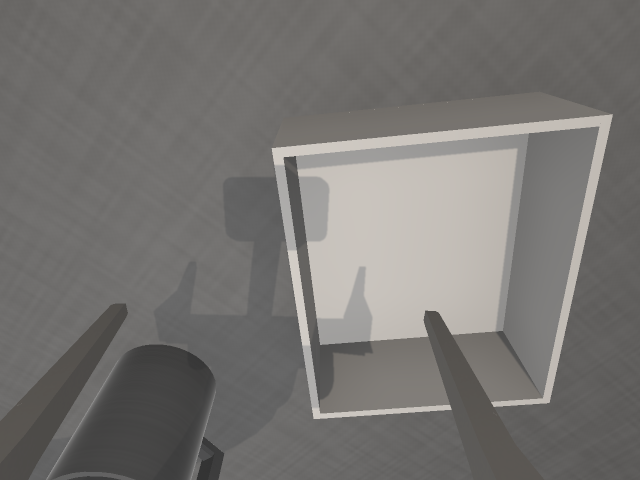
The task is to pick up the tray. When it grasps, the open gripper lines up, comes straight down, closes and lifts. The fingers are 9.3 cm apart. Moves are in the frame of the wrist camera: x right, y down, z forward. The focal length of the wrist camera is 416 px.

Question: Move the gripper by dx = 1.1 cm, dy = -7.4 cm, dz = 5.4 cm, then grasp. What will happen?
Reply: A finger hits the tray on the way in.

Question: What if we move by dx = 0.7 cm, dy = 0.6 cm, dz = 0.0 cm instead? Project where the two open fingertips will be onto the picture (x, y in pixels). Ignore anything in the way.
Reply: (150, 327) and (447, 334)

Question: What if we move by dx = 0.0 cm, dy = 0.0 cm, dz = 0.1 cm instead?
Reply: (127, 308) and (423, 315)

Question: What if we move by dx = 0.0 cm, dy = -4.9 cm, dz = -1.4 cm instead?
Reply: (103, 140) and (437, 150)

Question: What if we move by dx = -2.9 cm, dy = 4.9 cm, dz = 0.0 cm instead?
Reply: (33, 466) and (331, 472)

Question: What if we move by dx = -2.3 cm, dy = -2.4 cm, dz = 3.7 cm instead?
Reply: (112, 232) and (345, 238)

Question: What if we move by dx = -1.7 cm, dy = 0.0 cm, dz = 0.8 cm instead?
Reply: (86, 304) and (367, 311)

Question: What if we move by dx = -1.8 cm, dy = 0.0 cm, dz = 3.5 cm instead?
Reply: (121, 293) and (356, 299)

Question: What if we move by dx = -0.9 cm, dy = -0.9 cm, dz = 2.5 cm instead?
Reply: (135, 272) and (384, 278)
